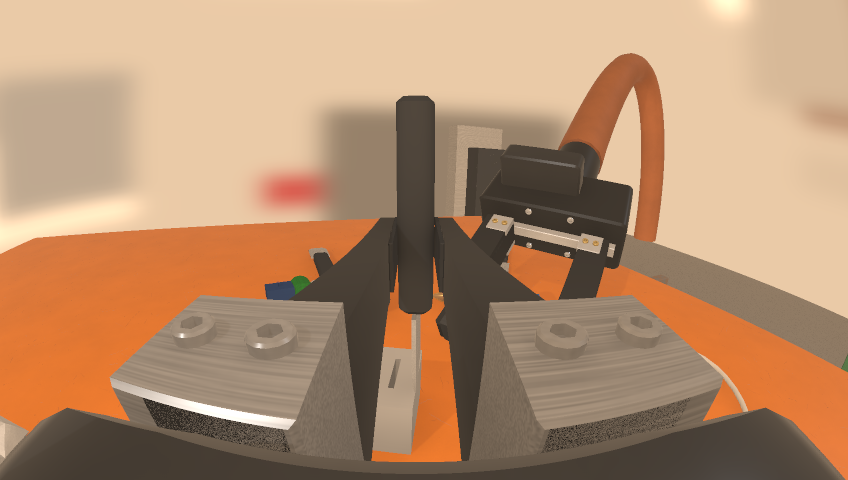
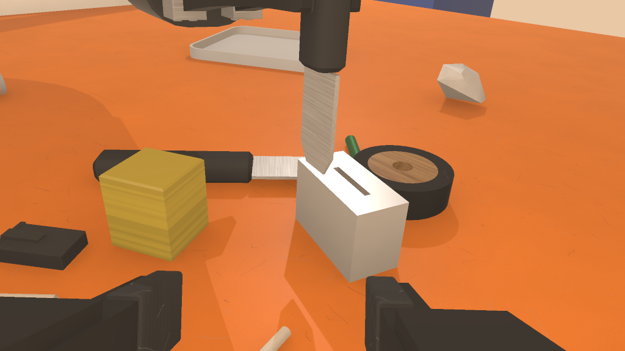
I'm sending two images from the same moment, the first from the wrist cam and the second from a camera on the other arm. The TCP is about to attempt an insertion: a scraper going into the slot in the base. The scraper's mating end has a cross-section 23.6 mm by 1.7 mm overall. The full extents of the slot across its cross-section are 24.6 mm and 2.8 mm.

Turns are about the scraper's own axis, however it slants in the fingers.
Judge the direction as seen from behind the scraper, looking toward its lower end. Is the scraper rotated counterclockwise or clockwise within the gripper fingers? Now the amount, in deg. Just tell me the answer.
clockwise, 5°
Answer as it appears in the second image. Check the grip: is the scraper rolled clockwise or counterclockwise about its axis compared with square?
clockwise
